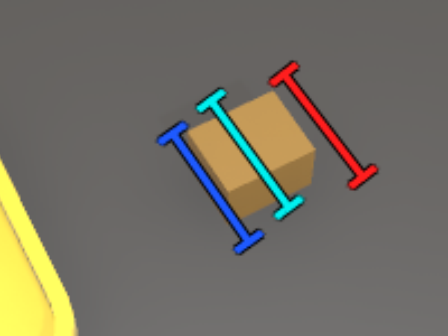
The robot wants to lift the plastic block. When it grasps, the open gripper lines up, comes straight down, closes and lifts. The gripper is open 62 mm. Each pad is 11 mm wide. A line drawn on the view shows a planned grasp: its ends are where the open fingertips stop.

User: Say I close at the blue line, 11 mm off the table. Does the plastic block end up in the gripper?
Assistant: Yes.
